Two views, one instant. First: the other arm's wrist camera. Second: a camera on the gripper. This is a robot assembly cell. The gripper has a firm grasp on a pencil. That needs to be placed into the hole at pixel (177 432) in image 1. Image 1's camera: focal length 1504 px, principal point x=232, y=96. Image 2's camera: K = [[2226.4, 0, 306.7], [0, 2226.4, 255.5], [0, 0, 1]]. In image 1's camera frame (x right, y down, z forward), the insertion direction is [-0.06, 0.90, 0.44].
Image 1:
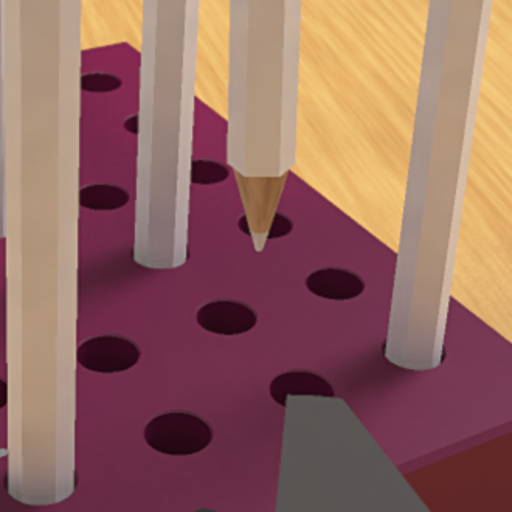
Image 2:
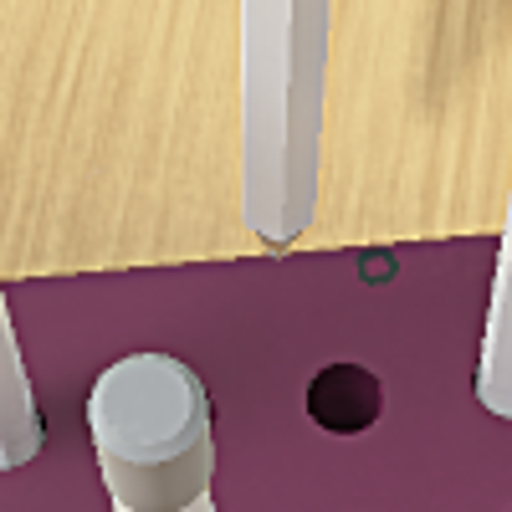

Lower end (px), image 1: x=259, y=249
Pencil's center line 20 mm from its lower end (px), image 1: x=262, y=104
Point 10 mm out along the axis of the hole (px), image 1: x=180, y=371
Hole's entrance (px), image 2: x=344, y=397
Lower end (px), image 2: x=276, y=254
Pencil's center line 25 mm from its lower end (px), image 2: x=280, y=150
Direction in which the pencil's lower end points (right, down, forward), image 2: [-0.03, 0.40, 0.91]
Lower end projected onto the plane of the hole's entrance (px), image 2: x=279, y=363
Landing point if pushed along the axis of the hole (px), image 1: x=244, y=437

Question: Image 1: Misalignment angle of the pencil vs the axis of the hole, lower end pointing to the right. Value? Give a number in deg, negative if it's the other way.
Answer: 3

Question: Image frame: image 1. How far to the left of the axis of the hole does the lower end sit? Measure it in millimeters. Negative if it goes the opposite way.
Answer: -9.0

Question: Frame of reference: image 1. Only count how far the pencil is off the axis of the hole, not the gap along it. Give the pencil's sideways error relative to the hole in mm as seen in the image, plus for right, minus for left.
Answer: +9.0 mm

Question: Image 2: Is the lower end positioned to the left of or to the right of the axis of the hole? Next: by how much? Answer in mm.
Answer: 7.8 mm left

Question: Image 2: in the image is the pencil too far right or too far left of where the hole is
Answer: too far left
